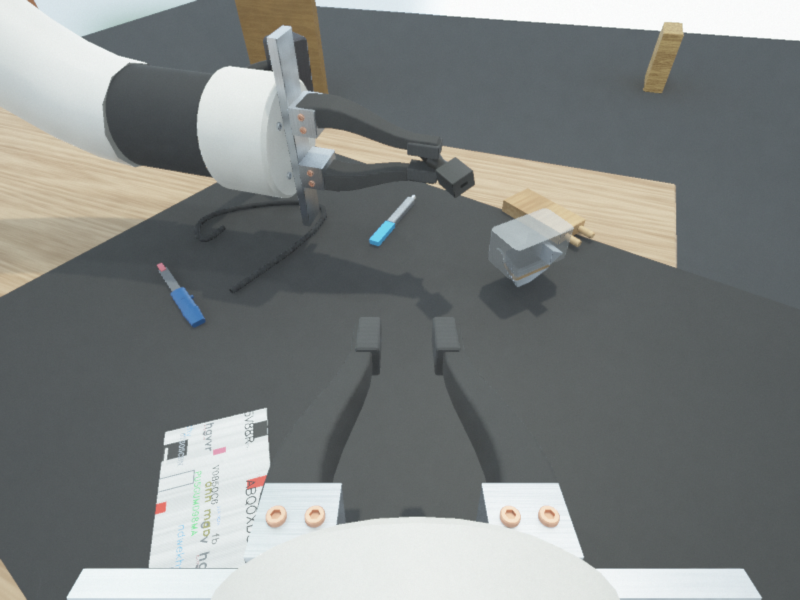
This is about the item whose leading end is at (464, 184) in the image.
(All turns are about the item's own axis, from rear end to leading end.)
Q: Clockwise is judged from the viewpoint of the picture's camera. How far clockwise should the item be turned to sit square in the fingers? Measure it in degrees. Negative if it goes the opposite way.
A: 18.0
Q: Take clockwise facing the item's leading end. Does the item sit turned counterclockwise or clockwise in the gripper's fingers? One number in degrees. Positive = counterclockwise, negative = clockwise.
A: 18.0
